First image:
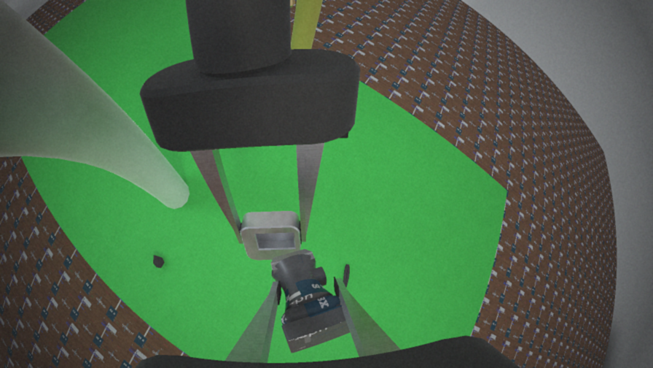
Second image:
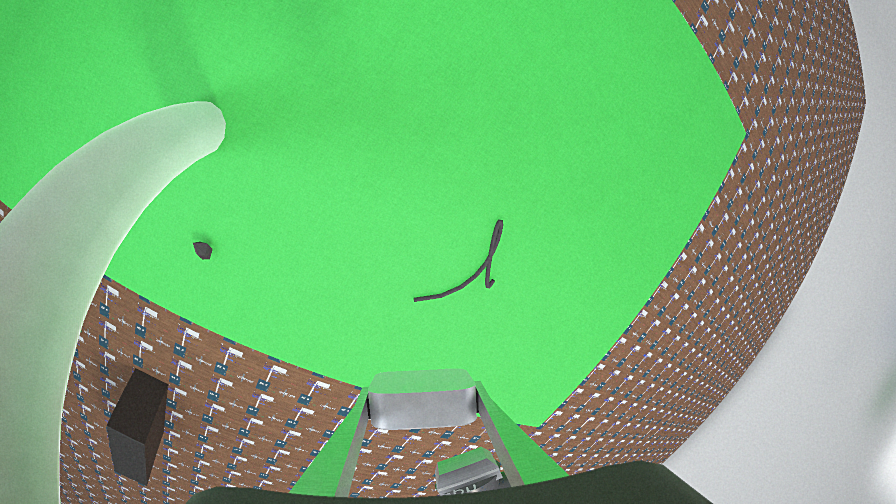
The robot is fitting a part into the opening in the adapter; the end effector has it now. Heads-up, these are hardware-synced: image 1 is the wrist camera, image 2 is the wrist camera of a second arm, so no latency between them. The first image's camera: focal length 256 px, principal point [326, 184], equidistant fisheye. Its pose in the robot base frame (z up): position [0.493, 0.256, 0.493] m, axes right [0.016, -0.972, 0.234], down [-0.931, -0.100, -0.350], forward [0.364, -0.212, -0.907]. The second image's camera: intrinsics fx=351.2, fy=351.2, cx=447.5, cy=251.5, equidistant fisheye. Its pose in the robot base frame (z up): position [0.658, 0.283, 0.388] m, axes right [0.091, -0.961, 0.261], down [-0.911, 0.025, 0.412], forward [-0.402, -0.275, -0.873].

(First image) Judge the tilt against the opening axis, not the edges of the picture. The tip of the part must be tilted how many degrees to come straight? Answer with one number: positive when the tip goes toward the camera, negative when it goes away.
+4.0°
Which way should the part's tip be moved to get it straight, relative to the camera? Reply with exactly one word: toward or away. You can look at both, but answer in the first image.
toward
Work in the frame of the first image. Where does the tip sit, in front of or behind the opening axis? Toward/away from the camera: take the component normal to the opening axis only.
In front
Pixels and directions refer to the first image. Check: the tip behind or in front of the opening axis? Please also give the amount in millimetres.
In front, 8 mm
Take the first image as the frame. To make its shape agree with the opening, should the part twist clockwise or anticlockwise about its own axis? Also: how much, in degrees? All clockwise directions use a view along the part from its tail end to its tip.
0.0 deg
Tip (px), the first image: [290, 259]
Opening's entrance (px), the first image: [275, 241]
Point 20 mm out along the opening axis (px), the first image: [274, 261]
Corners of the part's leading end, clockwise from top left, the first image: [273, 257], [304, 248], [305, 260], [276, 269]
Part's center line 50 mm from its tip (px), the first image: [314, 316]
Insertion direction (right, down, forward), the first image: [-0.10, -0.61, 0.79]
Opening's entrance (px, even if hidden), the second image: [431, 415]
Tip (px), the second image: [461, 460]
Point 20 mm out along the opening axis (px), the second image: [433, 451]
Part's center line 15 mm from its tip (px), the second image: [471, 484]
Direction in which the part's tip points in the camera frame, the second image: [-0.34, -0.93, 0.12]
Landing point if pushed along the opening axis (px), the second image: [459, 418]
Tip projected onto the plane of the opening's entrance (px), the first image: [290, 235]
